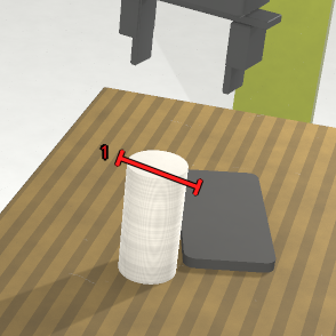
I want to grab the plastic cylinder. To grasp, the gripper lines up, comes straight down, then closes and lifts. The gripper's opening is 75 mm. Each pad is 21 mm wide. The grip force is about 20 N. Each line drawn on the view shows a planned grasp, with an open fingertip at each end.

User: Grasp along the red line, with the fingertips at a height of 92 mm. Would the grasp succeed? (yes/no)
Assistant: yes
